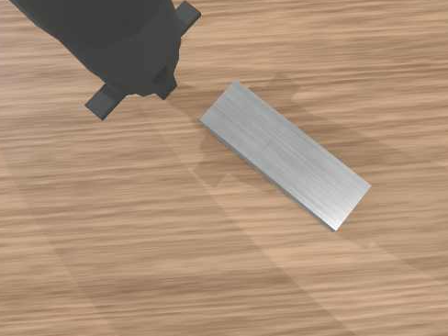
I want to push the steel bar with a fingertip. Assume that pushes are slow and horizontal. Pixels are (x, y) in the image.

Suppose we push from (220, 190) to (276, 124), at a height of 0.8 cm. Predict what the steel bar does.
It slides, and turns clockwise by about 35° (seen from above).
